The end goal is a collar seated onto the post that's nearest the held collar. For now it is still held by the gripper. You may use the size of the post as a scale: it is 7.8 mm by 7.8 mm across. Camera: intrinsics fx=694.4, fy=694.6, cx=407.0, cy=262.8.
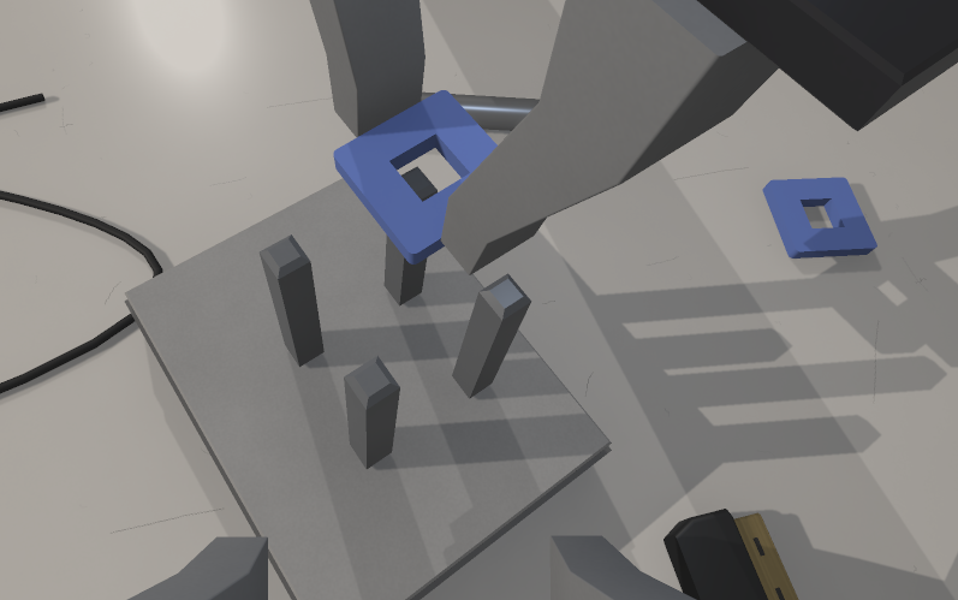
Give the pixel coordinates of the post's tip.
(413, 182)

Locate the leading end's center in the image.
(428, 180)

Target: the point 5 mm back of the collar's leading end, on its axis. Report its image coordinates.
(429, 167)

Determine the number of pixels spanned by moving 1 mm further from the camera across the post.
3.7

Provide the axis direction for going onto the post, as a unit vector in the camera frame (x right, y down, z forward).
[-0.05, 0.48, 0.88]

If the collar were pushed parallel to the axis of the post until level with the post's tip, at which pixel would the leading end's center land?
(427, 188)

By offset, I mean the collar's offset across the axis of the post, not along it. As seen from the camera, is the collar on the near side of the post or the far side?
near

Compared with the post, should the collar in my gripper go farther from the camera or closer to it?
It should go farther from the camera.

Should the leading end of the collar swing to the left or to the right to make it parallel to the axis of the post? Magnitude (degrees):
Left, 3 degrees

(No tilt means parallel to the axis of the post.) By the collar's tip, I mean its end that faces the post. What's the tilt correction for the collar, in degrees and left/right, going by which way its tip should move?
3° left

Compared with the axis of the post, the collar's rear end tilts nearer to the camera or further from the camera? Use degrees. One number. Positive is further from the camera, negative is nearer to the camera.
-3

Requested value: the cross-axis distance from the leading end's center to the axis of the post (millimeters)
4 mm
